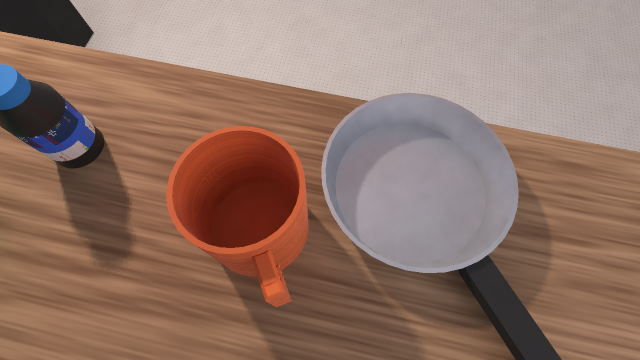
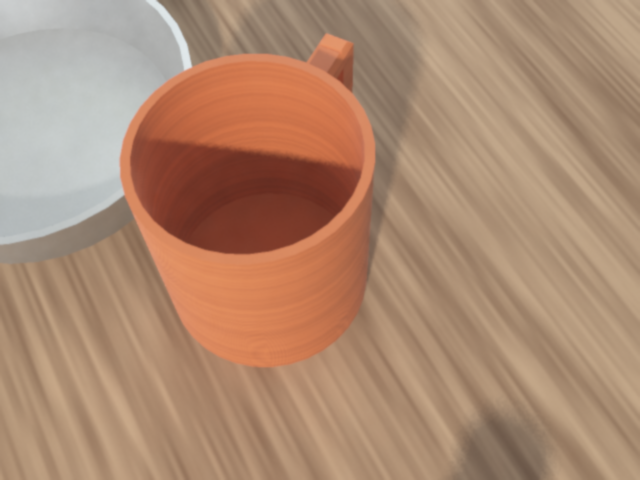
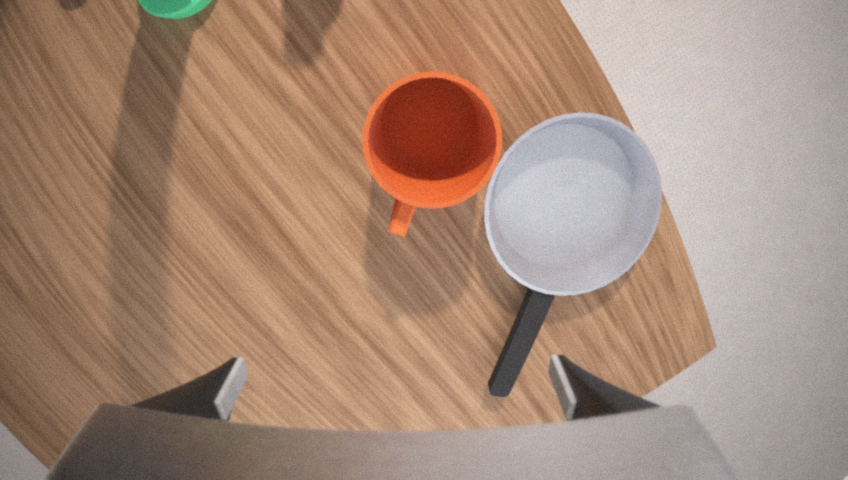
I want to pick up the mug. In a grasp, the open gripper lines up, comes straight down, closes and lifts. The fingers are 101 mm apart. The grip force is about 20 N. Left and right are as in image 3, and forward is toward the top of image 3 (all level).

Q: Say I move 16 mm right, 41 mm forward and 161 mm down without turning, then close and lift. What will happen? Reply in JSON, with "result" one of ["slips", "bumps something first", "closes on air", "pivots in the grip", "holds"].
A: {"result": "holds"}

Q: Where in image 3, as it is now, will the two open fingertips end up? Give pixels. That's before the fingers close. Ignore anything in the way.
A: (352, 150) and (510, 147)

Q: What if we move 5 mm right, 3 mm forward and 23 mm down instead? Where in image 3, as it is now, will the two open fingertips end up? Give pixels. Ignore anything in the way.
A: (276, 322) and (547, 318)

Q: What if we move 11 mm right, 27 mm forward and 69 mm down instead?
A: (311, 220) and (539, 216)

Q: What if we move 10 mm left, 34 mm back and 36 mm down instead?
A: (268, 373) and (494, 373)

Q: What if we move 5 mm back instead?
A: (249, 376) and (545, 374)
